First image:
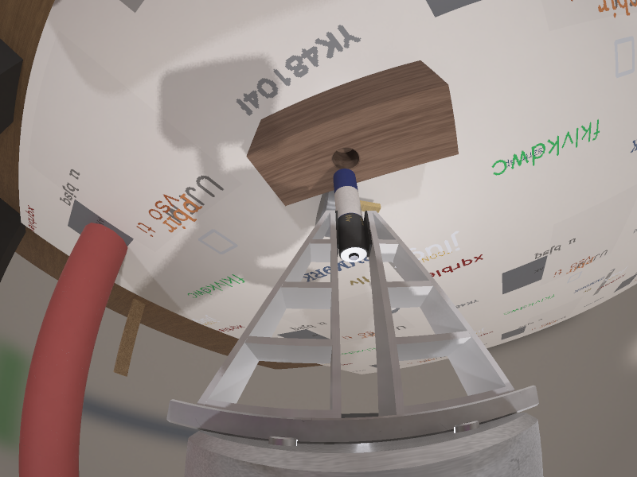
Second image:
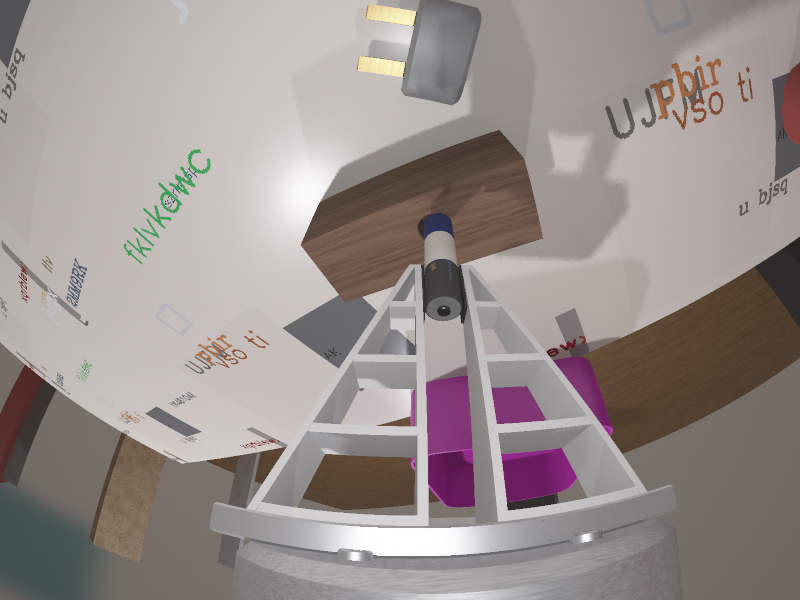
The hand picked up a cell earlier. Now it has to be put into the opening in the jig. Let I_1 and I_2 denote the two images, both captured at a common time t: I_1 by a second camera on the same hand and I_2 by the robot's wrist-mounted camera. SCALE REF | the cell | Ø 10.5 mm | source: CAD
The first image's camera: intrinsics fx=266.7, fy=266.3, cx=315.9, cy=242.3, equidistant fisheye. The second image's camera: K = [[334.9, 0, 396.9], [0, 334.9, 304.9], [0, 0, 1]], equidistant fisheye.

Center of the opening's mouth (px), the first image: (345, 159)
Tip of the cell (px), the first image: (344, 176)
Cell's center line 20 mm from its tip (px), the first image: (348, 207)
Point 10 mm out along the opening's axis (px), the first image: (347, 172)
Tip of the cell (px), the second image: (438, 224)
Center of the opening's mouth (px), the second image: (434, 228)
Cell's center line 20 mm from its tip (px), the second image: (440, 256)
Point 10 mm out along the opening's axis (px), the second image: (435, 242)
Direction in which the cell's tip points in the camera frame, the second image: [0.06, -0.71, 0.70]
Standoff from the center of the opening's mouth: 6.4 mm
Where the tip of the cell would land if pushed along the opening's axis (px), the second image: (436, 216)
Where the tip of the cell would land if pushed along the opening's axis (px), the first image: (343, 168)

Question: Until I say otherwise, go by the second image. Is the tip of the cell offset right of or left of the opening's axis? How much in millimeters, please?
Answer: 1.7 mm right

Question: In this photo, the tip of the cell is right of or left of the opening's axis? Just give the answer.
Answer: Right

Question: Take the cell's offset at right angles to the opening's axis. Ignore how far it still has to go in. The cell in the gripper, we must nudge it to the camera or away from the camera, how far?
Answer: Away from the camera, 5.4 mm.

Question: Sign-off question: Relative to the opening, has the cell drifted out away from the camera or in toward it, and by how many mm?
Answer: In toward the camera, 5.4 mm
